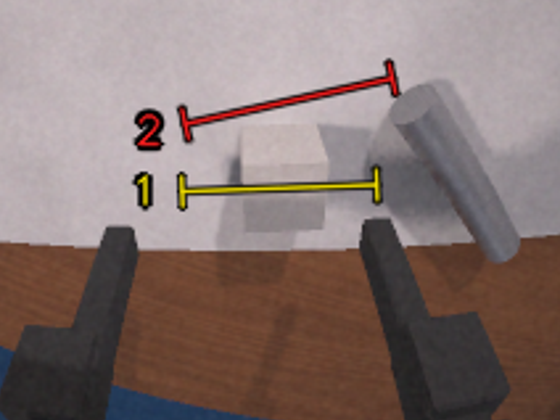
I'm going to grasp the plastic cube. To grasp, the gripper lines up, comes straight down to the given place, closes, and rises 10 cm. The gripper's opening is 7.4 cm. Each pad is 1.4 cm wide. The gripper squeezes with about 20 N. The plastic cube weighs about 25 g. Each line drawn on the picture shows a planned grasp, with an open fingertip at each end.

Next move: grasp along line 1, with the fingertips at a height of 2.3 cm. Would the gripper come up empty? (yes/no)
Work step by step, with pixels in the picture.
Open fingertips: (182, 191) and (376, 184)
Way in: clear.
The fingers overlap it by 0.7 cm from their tips.
Width at the pads: 2.9 cm
Once gripped, the pads press on it head-on.
Weight: about 25 g
Center of mass: (281, 176), 0.0 cm horizontally from the middle of where it's gripped
The pads can hold that.
Answer: no
